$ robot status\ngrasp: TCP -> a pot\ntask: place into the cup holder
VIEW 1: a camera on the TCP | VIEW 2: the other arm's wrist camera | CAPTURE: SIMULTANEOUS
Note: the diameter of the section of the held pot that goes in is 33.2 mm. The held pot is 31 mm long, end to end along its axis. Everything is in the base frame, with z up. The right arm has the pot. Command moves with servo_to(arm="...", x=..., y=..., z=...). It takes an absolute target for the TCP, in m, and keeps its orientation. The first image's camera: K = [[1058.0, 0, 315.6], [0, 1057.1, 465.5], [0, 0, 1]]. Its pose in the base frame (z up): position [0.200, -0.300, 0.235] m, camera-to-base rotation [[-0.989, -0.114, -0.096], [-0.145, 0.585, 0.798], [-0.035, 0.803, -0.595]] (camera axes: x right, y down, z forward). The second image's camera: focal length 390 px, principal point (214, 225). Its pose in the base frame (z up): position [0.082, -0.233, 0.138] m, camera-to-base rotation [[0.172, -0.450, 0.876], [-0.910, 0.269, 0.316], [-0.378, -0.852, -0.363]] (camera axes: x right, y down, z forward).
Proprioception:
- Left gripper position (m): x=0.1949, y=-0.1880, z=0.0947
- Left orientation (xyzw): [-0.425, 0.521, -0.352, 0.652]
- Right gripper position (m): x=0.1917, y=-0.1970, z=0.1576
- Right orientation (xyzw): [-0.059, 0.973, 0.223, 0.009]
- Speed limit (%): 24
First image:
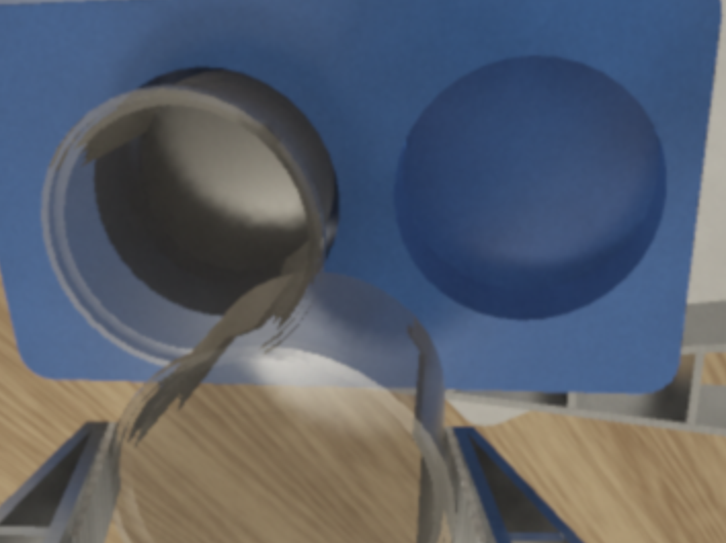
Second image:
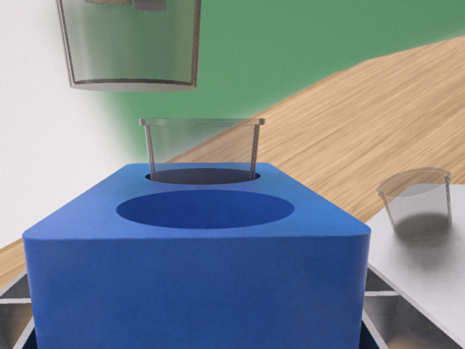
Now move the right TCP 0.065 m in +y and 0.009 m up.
servo_to(arm="right", x=0.1917, y=-0.1320, z=0.1666)
